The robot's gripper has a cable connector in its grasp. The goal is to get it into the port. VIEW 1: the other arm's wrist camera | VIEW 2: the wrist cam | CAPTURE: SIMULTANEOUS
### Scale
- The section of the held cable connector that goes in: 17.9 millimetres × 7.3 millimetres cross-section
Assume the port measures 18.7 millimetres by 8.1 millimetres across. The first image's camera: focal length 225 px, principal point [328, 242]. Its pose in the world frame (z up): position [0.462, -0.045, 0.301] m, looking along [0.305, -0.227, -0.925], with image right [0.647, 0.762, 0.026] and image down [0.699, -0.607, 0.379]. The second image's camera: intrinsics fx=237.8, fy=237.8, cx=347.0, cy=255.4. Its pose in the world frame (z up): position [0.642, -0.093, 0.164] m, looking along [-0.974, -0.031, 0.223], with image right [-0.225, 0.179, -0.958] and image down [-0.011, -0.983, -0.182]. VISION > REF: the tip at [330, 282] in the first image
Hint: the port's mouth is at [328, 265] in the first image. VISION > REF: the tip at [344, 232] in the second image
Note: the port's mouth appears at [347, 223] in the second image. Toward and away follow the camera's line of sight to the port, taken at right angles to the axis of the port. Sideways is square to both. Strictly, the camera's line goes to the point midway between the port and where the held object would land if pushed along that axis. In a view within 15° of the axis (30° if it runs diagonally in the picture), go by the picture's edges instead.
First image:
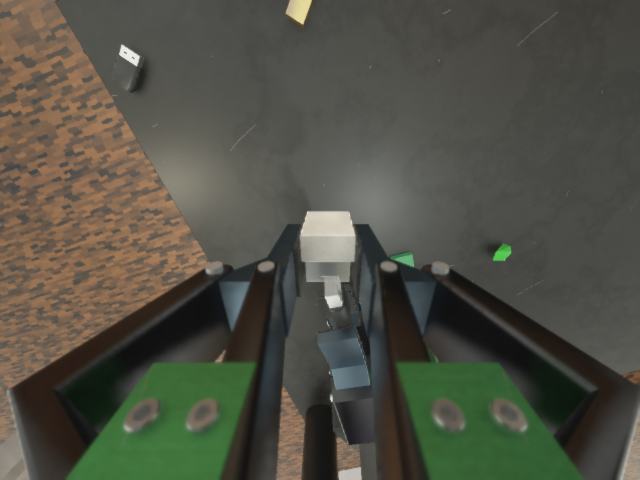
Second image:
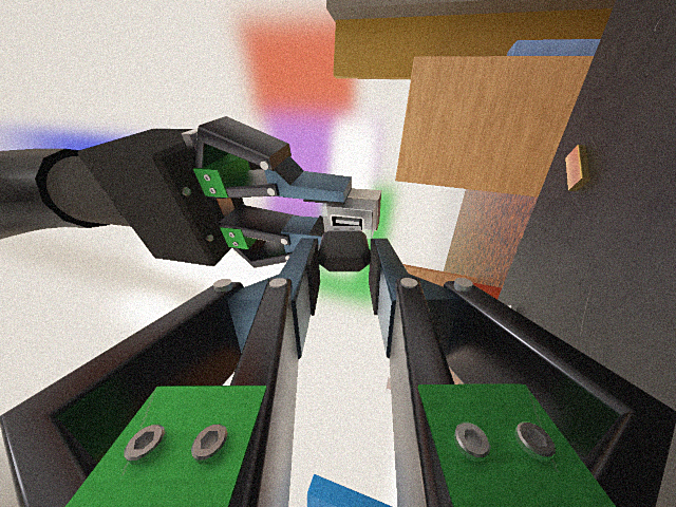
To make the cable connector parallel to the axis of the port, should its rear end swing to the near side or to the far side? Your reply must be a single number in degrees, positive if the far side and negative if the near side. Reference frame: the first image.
-15
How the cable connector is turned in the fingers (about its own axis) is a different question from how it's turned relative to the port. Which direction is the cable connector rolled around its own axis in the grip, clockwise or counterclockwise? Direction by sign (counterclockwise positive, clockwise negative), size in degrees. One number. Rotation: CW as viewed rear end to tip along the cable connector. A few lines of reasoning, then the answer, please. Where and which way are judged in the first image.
Across its tip, its midline runs from [324, 283] to [337, 281]
Square in the fingers, that would run from [324, 283] to [337, 281]
So it's rolled about 0°
Answer: 0
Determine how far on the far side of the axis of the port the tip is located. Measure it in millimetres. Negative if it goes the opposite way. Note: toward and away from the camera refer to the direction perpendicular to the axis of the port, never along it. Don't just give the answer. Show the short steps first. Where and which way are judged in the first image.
The first image: tip at [330, 282], port at [328, 265]
The second image: tip at [344, 232], port at [347, 223]
Let g be the gap along the axis, d the offset away from the first image's camera, and s the offset to the right in the first image
s ≈ 1.4 mm
In the first image it looks 9.1 mm out along the axis: 0.86 g - 0.51 d = 9.1
In the second image it looks 0.9 mm across the axis (right is positive): 0.92 d - 0.39 s = 0.9
Solving: g = 11.5 mm, d = 1.6 mm
Answer: 1.6
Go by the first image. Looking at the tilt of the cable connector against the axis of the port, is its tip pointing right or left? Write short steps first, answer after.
Tip at [330, 282]
30 mm back along its center line: [342, 312]
If it were straight, that would be at [330, 324]
The difference has a component of 12.4 px right
At about 1.64 px/mm, that's 12.4 / 1.64 = 7.6 mm
Its rear end leans asin(7.6 / 30) = 15° that way, so its tip points left
Answer: left
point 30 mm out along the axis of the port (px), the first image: [328, 311]
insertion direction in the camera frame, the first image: [0.00, -0.91, -0.42]
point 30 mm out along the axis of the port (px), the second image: [332, 255]
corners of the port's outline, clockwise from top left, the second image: [331, 215], [362, 218], [362, 230], [332, 227]
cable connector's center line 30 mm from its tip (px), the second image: [344, 256]
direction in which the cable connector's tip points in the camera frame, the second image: [-0.01, -0.43, 0.90]
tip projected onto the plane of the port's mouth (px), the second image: [349, 221]
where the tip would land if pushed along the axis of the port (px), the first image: [330, 264]
